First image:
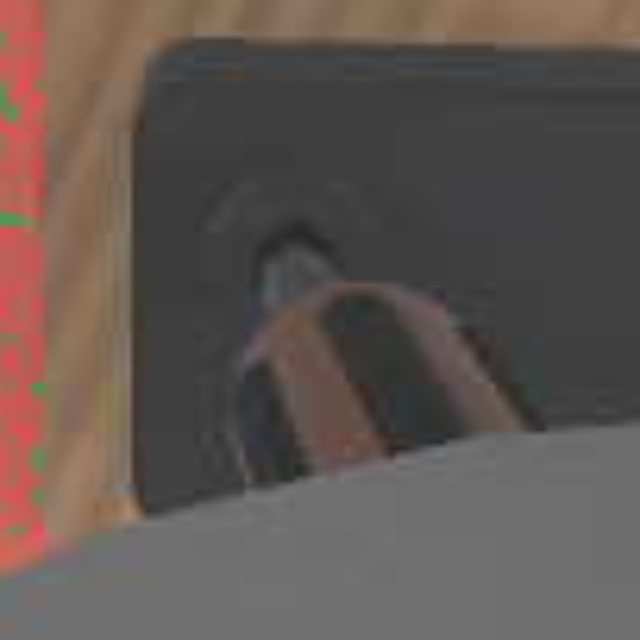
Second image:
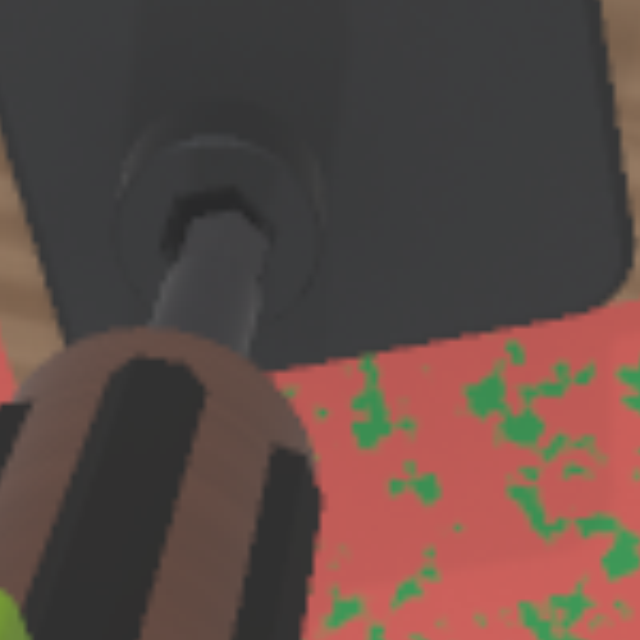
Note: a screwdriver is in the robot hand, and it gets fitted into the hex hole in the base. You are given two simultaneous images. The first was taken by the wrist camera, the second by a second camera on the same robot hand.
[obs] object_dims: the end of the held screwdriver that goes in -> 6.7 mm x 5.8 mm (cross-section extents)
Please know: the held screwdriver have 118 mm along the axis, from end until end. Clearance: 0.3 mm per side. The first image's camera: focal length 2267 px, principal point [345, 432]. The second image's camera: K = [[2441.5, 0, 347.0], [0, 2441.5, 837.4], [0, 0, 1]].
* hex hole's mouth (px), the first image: [295, 265]
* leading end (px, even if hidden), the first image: [295, 278]
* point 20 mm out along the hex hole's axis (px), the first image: [300, 325]
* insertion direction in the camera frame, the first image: [-0.04, -0.32, 0.95]
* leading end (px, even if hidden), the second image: [225, 250]
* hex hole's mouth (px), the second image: [217, 240]
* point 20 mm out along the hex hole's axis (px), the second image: [202, 361]
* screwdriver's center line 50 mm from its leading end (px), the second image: [136, 546]
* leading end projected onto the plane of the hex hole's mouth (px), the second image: [226, 238]
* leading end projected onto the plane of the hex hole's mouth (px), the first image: [295, 272]

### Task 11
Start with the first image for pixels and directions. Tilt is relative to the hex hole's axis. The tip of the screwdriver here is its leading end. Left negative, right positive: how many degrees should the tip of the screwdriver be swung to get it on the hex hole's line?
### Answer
5°

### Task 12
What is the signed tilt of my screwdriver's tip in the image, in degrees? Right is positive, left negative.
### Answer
-5°

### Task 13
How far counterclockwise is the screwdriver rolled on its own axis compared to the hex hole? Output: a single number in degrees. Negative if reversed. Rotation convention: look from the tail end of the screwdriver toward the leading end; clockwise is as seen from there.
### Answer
2

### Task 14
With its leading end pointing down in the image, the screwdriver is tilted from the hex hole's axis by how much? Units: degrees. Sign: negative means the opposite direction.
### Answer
2

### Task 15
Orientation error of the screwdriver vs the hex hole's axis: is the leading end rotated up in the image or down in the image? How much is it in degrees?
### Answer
down, 2 deg

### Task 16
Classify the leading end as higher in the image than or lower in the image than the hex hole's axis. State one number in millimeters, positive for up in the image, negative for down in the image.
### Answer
-0.7
